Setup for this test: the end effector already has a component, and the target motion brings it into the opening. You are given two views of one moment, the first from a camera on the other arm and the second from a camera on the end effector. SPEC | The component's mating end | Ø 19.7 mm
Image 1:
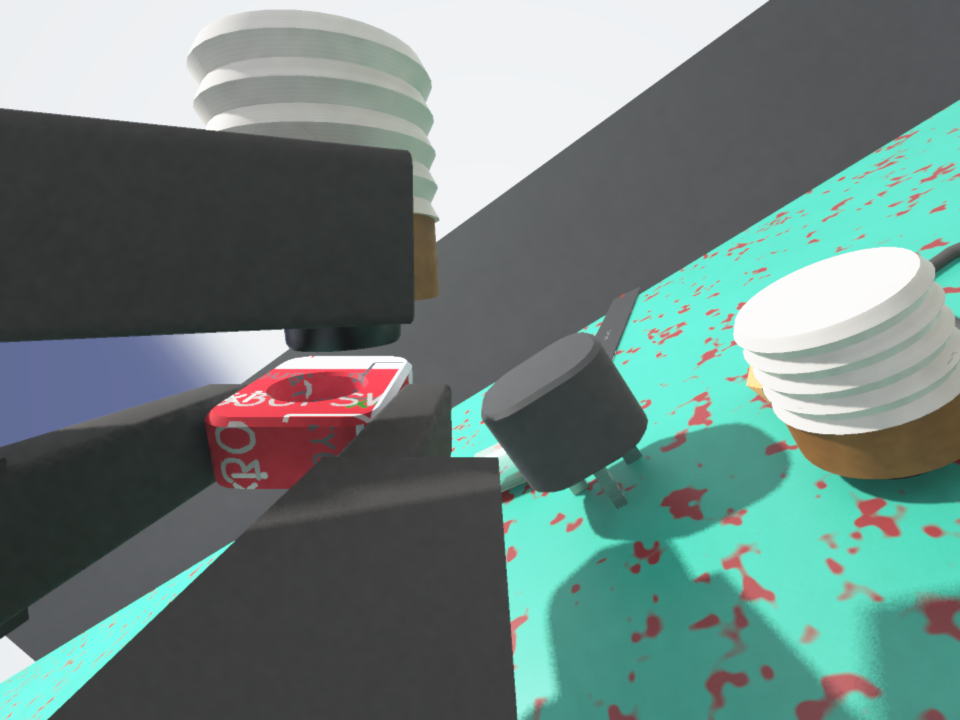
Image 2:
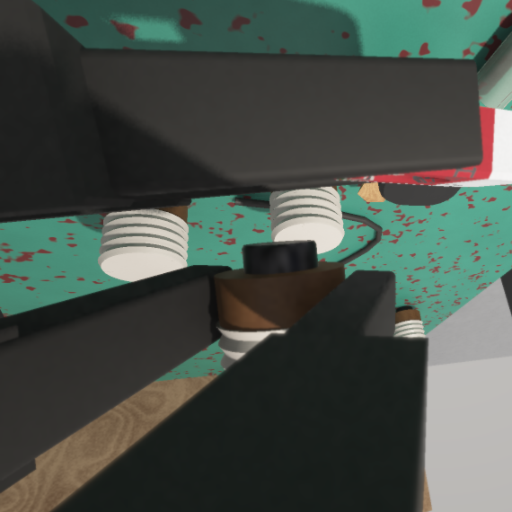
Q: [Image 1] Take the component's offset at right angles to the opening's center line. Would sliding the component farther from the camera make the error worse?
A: No
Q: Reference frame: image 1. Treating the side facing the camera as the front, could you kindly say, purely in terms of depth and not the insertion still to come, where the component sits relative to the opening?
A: In front of it
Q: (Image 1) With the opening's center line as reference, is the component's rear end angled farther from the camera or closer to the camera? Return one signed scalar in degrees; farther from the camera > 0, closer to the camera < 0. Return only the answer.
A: 5
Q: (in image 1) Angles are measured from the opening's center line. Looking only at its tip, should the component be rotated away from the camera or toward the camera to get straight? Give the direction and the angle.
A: Away from the camera, 5°
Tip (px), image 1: x=345, y=342
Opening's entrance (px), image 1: x=318, y=385
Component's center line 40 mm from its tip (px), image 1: x=320, y=96
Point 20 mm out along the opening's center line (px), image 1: x=310, y=306
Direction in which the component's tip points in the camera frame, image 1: [0.04, 0.98, 0.20]
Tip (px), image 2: x=279, y=242
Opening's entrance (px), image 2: x=404, y=179
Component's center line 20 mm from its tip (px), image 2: x=286, y=312
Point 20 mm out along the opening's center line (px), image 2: x=403, y=254
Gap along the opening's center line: 1.83 cm
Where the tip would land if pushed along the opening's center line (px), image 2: x=278, y=176
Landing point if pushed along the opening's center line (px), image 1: x=353, y=436
